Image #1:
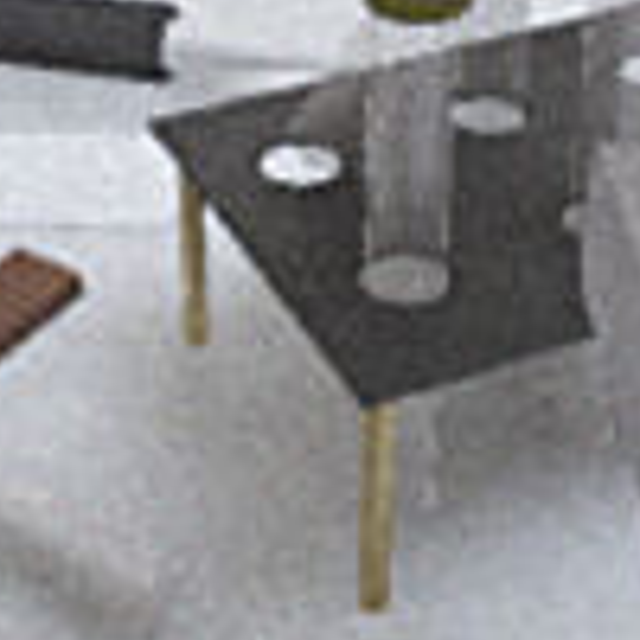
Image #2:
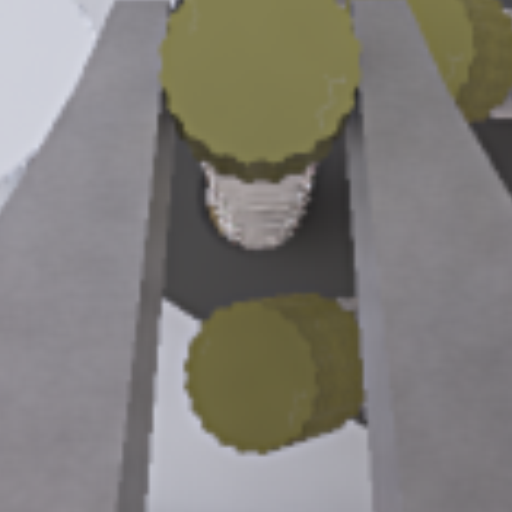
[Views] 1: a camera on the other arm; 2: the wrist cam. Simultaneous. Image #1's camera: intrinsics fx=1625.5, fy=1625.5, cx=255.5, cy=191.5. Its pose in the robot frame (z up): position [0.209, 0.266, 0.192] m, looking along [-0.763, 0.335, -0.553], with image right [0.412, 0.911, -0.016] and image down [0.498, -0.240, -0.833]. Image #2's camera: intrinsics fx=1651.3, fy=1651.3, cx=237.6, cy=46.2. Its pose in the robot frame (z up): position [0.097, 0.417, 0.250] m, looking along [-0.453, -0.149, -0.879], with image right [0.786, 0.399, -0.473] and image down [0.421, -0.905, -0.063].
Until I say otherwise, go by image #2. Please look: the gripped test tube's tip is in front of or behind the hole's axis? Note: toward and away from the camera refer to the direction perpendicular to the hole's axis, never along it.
In front

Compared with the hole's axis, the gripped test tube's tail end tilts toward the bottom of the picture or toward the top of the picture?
Up

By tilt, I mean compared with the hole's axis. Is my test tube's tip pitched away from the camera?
Yes.
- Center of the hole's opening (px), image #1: [301, 157]
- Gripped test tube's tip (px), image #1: [320, 148]
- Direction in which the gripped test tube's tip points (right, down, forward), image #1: [-0.42, 0.63, 0.65]
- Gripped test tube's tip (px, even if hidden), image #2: [259, 205]
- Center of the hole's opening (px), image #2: [243, 198]
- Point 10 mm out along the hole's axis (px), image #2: [208, 199]
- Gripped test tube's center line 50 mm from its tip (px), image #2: [259, 159]
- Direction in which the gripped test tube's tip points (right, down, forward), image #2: [0.01, 0.19, 0.98]
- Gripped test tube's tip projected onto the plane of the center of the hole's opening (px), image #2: [273, 204]
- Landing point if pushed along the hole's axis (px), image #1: [320, 168]

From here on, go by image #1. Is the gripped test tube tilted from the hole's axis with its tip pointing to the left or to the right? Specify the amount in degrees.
Left, 26.0°

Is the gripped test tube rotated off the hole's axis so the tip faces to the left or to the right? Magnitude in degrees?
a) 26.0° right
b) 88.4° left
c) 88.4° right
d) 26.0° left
d

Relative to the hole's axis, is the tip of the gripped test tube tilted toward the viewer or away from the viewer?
Away

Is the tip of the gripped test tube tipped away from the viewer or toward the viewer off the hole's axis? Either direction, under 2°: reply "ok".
Away
